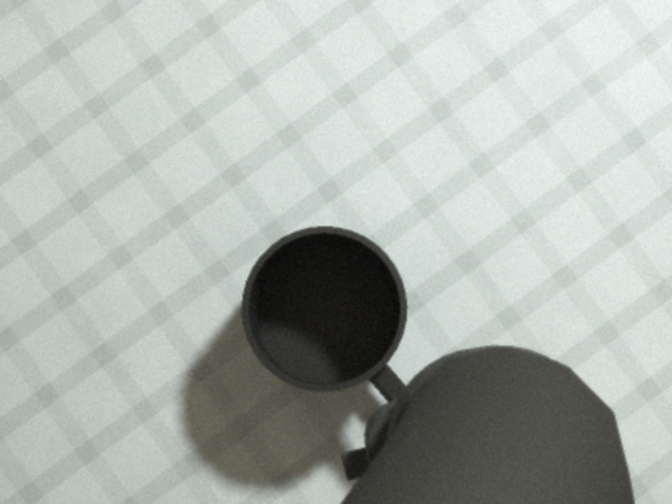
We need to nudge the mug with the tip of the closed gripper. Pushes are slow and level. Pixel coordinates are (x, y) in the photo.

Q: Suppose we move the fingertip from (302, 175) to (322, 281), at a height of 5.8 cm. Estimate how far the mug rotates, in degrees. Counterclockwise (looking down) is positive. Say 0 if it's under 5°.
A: 0
